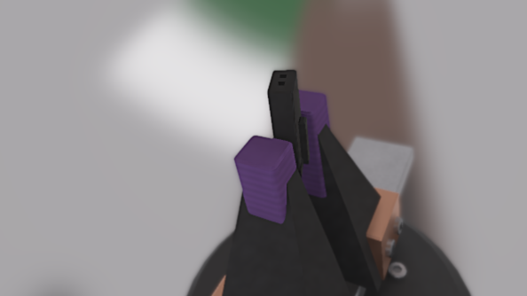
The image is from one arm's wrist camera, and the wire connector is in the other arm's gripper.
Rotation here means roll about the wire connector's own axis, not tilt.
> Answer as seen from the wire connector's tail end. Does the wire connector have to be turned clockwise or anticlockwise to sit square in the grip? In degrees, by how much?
Anticlockwise, 19.1°
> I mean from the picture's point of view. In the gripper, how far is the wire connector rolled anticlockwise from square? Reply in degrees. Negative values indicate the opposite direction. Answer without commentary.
+19.1
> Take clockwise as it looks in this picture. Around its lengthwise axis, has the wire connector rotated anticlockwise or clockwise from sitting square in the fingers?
Anticlockwise
